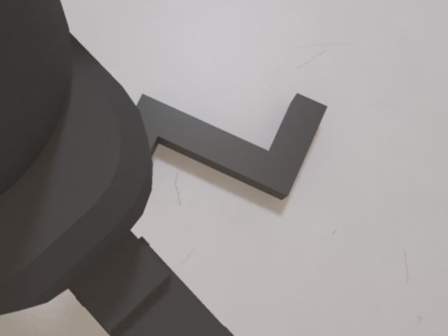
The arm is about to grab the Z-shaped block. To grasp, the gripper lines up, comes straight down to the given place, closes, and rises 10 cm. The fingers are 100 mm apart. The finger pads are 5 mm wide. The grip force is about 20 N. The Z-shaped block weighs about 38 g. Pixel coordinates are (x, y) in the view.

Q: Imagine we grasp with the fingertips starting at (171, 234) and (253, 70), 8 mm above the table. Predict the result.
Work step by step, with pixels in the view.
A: Way in: clear.
The fingers overlap it by 8 mm from their tips.
Width at the pads: 16 mm
Once gripped, the pads press on it head-on.
Weight: about 38 g
Center of mass: (212, 147), 1 mm horizontally from the middle of where it's gripped
The pads can hold that.
Answer: It's held firmly, and lifts cleanly.
